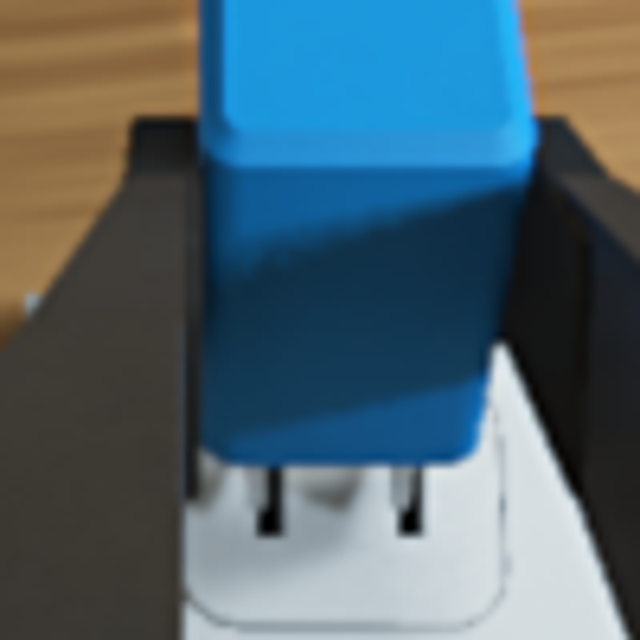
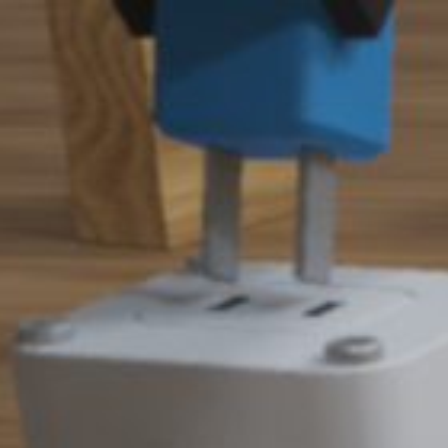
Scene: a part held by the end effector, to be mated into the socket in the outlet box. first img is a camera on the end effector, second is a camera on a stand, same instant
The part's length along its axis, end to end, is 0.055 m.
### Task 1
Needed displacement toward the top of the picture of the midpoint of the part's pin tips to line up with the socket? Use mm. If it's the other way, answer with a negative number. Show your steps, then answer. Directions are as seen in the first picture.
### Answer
Tip at [326, 481], socket at [340, 495]
Gap along the axis ≈ 2.7 mm
Pushed straight in, it lands at [323, 488]
Its miss has a component of 7.1 px toward the top of the picture
Scale that way ≈ 10.99 px/mm
Offset = 7.1 / 10.99 = 0.6 mm
Answer: -0.6

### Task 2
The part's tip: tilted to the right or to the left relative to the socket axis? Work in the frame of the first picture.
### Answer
right

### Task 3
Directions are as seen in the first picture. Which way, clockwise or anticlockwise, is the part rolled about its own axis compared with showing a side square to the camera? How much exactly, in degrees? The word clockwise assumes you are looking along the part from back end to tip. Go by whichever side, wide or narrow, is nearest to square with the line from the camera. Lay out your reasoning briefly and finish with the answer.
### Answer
Across its tip, its midline runs from [246, 481] to [406, 481]
Square to the camera, that would run from [246, 473] to [406, 489]
So it's rolled about 6° anticlockwise
Answer: anticlockwise, 6°

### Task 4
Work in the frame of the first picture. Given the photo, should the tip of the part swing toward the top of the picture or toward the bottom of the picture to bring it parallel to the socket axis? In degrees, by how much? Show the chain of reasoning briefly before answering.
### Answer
Tip at [326, 481]
50 mm back along its center line: [358, 92]
If it were straight, that would be at [390, 303]
The difference has a component of 226.3 px toward the top of the picture
At about 13.46 px/mm, that's 226.3 / 13.46 = 16.8 mm
Its back end leans asin(16.8 / 50) = 20° that way, so its tip points toward the bottom of the picture
Answer: up, 20°

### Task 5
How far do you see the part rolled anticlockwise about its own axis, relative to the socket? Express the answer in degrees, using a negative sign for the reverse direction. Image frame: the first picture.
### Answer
0

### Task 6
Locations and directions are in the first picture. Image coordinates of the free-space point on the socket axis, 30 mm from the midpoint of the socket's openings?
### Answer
[376, 405]

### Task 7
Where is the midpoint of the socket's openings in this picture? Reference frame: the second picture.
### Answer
[275, 306]

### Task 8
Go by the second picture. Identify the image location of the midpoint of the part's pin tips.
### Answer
[265, 282]

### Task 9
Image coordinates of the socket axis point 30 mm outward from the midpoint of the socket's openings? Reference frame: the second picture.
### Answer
[246, 52]

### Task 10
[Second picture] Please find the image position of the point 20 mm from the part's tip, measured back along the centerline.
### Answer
[271, 113]

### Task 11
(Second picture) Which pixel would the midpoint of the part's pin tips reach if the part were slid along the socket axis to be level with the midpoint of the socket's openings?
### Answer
[268, 304]

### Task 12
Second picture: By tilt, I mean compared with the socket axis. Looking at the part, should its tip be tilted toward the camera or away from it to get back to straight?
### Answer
away
